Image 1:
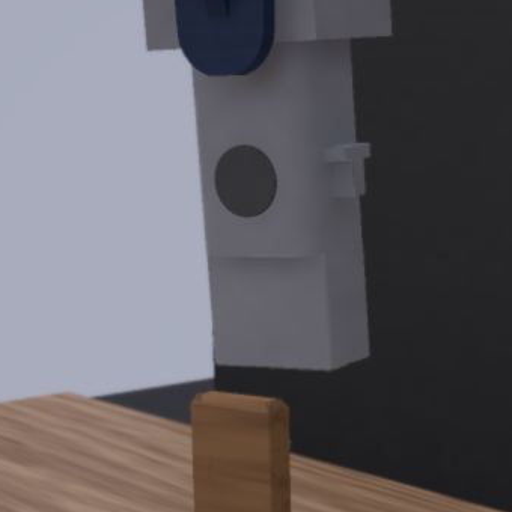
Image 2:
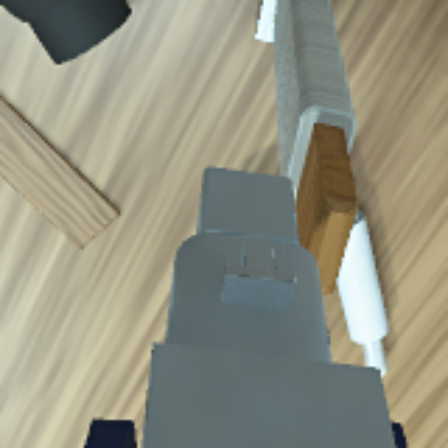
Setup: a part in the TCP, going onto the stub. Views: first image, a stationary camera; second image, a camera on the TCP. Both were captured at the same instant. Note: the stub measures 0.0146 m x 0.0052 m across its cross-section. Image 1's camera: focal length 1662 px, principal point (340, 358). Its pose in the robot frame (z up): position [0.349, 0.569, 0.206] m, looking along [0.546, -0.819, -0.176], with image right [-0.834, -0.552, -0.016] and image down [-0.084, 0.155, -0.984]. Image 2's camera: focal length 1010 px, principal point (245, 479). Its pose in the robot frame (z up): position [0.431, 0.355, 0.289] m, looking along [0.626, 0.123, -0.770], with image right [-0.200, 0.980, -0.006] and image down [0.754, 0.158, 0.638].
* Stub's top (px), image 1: (239, 396)
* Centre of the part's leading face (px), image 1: (292, 360)
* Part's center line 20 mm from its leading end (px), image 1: (283, 230)
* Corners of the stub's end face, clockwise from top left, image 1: (194, 394), (211, 389), (284, 398), (268, 403)
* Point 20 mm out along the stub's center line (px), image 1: (235, 260)
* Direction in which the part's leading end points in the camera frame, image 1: [0.06, 0.98, 0.19]
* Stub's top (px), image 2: (328, 251)
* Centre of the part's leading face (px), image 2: (237, 242)
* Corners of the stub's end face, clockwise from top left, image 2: (327, 205), (354, 210), (330, 294), (304, 289)
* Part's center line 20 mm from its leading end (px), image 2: (239, 322)
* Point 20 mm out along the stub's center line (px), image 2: (337, 324)
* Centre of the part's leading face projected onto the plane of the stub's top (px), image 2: (237, 232)
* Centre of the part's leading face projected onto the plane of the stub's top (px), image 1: (292, 381)
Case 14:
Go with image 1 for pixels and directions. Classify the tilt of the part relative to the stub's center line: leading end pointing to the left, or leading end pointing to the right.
Right
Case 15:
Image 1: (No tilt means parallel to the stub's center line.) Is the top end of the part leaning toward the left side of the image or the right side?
Left side
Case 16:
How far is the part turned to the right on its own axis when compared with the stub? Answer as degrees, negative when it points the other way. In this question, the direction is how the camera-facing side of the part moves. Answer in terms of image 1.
+3
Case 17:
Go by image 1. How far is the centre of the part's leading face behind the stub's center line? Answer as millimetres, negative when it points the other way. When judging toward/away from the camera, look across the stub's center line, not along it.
+11
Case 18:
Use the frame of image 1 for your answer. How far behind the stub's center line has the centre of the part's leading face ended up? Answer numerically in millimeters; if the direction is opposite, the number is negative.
+11
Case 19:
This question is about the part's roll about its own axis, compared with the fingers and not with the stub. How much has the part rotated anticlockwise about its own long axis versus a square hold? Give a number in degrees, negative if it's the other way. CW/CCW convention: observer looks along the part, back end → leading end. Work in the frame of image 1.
-8
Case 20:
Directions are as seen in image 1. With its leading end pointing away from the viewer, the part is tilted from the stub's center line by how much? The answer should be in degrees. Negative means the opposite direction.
+1
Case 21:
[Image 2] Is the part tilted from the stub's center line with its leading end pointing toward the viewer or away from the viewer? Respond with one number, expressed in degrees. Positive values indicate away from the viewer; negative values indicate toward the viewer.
-2
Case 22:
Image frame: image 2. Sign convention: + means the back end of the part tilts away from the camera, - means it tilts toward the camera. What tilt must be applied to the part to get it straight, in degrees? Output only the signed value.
-2
